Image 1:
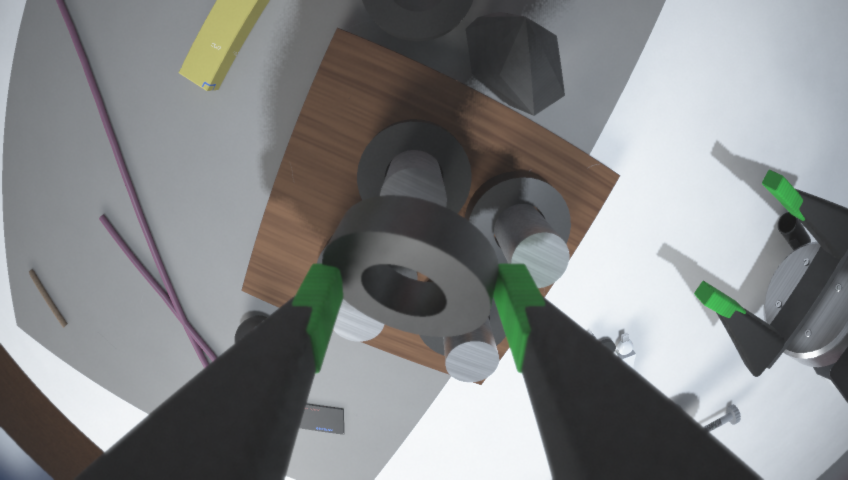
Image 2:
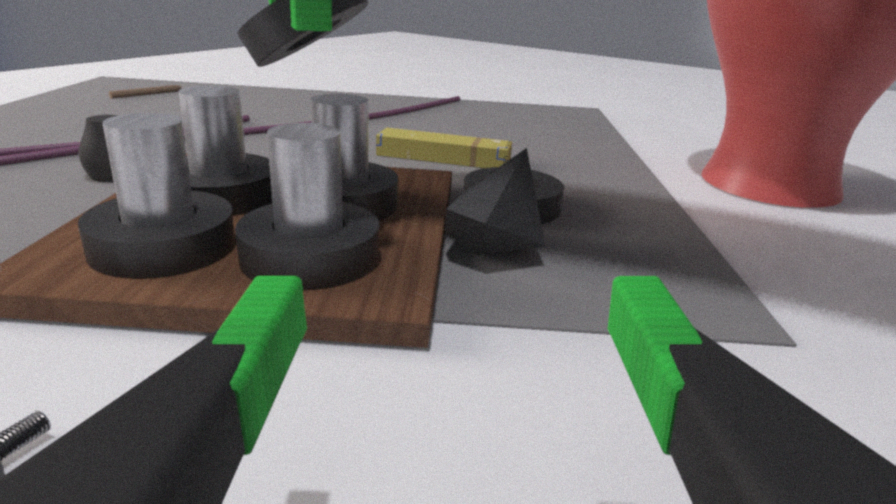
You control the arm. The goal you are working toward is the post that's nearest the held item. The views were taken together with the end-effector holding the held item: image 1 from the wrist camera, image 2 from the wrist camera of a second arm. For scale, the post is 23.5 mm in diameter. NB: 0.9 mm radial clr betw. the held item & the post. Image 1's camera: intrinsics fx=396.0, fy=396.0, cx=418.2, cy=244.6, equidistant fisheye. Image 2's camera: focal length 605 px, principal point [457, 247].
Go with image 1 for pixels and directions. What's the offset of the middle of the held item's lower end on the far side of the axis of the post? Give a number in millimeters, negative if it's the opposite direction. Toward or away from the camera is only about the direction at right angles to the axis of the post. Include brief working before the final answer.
Image 1: leading end at [416, 256], post at [413, 201]
Image 2: leading end at [313, 35], post at [339, 99]
Let g be the gap along the axis, d the offset away from image 1's camera, and s the offset to the right in image 1
s ≈ 1.6 mm
In image 1 it looks 16.3 mm out along the axis: 0.29 g + 0.96 d - 0.02 s = 16.3
In image 2 it looks 23.7 mm out along the axis: 0.98 g - 0.04 d - 0.2 s = 23.7
Solving: g = 24.9 mm, d = 9.5 mm
So: 9.5
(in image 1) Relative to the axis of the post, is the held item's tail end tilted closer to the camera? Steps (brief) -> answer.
Leading end at [416, 256]
10 mm back along its center line: [406, 283]
If it were straight, that would be at [416, 271]
The difference has a component of 14.6 px farther from the camera
At about 3.17 px/mm, that's 14.6 / 3.17 = 4.6 mm
Its tail end leans asin(4.6 / 10) = 27° that way, so its leading end points closer to the camera
So: No
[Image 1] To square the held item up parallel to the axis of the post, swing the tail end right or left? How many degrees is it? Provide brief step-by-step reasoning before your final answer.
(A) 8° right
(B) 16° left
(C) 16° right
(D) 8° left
Leading end at [416, 256]
10 mm back along its center line: [406, 283]
If it were straight, that would be at [416, 271]
The difference has a component of 9.7 px left
At about 3.59 px/mm, that's 9.7 / 3.59 = 2.7 mm
Its tail end leans asin(2.7 / 10) = 16° that way, so its leading end points right
So: C
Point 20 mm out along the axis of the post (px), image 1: [412, 220]
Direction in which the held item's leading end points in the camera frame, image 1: [0.28, -0.75, 0.60]
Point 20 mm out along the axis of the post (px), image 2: [338, 48]
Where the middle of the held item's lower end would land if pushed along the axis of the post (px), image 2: [316, 100]
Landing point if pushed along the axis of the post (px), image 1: [416, 227]
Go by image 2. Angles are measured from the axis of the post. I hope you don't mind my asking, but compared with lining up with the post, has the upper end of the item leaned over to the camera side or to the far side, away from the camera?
Far side
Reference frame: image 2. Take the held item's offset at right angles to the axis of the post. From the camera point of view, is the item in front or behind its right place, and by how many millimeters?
In front, 3.3 mm
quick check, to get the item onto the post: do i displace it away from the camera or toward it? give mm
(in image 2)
away from the camera, 3.3 mm
